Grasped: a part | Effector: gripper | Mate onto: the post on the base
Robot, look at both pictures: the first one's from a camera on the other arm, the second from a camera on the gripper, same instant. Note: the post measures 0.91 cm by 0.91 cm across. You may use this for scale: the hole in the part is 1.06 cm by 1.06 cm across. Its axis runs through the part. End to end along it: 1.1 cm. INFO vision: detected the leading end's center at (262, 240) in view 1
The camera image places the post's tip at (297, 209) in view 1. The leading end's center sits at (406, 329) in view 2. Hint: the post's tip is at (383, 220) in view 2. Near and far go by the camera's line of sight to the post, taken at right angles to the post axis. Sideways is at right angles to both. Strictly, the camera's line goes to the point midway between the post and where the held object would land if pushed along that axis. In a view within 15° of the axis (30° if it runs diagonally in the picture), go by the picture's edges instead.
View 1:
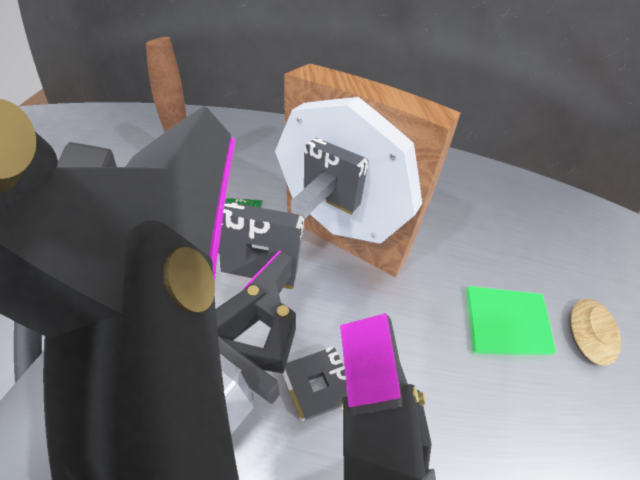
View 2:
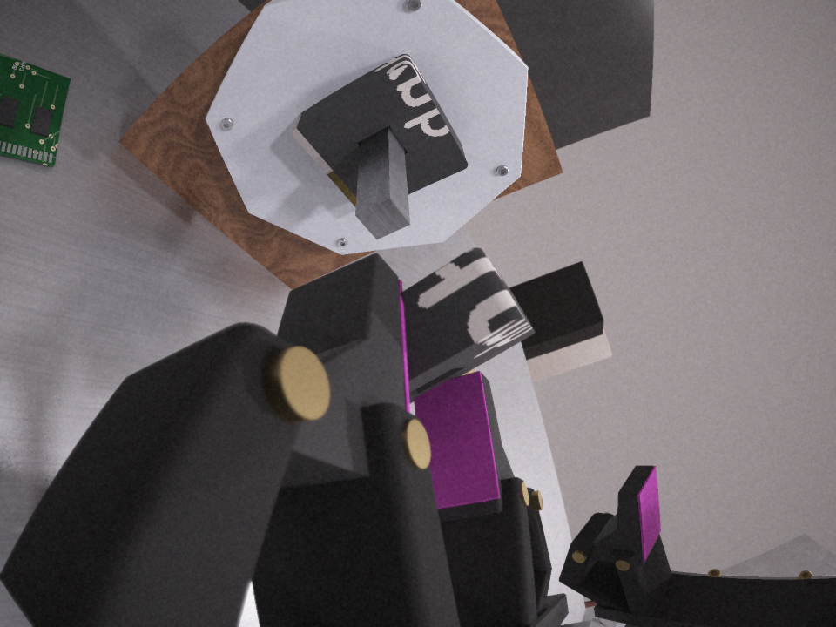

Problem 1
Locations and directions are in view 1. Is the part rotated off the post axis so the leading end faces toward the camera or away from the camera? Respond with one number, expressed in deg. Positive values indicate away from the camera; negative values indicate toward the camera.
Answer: 25

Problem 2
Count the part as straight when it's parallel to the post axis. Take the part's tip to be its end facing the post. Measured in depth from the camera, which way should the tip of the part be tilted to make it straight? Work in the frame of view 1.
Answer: Toward the camera
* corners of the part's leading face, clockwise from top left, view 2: (260, 383), (477, 243), (510, 290), (368, 375)
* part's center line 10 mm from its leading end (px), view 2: (432, 379)
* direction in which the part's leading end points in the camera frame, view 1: [0.10, -0.60, 0.79]

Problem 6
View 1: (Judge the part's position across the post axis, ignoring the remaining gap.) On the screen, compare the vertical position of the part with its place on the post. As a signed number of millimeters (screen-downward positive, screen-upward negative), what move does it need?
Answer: +1 mm
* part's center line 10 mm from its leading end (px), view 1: (257, 253)
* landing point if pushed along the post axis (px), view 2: (399, 216)

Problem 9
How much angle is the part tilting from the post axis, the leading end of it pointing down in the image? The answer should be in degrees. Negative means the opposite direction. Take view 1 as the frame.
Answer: -16

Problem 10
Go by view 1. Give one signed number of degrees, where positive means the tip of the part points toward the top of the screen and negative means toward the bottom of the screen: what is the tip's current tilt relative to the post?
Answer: 16

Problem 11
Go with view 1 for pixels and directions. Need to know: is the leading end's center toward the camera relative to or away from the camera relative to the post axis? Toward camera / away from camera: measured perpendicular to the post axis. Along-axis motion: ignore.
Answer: toward
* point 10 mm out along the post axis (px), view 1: (286, 220)
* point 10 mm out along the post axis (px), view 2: (383, 251)
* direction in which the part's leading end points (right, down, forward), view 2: [-0.46, -0.85, 0.25]
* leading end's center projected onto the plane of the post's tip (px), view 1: (299, 205)

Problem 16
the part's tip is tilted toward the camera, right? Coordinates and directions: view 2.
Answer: yes

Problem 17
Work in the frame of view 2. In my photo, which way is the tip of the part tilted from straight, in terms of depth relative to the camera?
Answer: Toward the camera

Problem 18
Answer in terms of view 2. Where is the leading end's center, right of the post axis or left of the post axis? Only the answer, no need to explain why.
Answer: right
